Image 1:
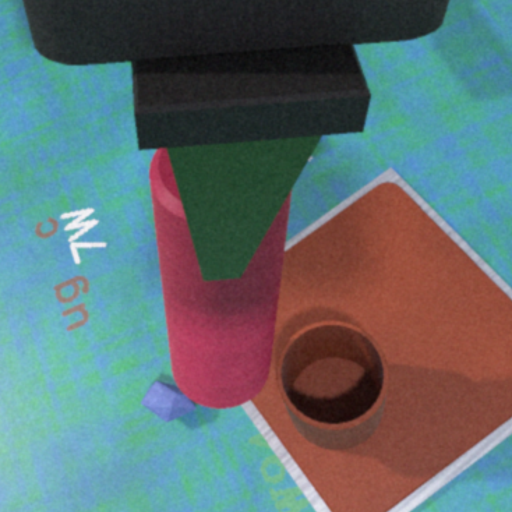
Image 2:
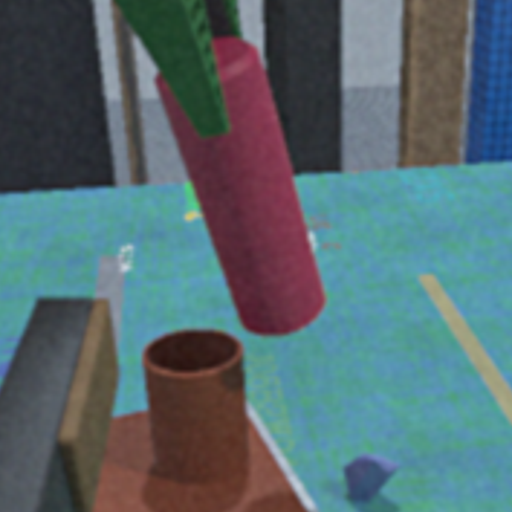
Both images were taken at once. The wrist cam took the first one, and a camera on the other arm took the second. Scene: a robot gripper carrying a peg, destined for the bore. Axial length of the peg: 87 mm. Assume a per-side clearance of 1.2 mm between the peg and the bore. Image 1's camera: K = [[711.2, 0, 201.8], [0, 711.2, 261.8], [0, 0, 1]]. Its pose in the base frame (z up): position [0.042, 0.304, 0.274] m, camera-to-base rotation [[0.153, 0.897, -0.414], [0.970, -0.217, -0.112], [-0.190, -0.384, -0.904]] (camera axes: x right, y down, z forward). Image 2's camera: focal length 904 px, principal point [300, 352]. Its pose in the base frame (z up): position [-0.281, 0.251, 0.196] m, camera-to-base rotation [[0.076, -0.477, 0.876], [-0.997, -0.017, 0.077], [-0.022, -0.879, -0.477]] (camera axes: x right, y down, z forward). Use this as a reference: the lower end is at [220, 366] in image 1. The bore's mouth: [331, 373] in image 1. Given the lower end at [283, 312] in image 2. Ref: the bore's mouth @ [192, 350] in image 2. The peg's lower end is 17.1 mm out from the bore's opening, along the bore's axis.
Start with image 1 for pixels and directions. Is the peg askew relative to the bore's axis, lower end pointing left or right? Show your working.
Lower end at [220, 366]
30 mm back along its center line: [220, 312]
If it were straight, that would be at [201, 337]
The difference has a component of 18.6 px right
At about 3.74 px/mm, that's 18.6 / 3.74 = 5.0 mm
Its top leans asin(5.0 / 30) = 10° that way, so its lower end points left
So: left
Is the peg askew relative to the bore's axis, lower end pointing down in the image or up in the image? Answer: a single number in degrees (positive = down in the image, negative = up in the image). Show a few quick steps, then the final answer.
Lower end at [220, 366]
30 mm back along its center line: [220, 312]
If it were straight, that would be at [201, 337]
The difference has a component of 24.4 px up in the image
At about 3.62 px/mm, that's 24.4 / 3.62 = 6.7 mm
Its top leans asin(6.7 / 30) = 13° that way, so its lower end points down in the image
So: 13
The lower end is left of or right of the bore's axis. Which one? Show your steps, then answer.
Lower end at [220, 366], bore at [331, 373]
Gap along the axis ≈ 17.1 mm
Pushed straight in, it lands at [229, 379]
Its miss has a component of 102.4 px left
Scale that way ≈ 3.16 px/mm
Offset = 102.4 / 3.16 = 32.4 mm
So: left
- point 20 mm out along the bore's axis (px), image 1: [330, 356]
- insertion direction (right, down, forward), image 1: [0.19, 0.38, 0.90]
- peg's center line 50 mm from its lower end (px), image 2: [241, 178]
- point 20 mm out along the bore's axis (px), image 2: [187, 297]
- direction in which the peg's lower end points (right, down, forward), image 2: [0.23, 0.75, 0.61]
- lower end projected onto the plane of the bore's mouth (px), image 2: [285, 358]
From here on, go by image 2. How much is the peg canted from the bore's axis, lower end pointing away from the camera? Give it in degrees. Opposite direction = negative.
9
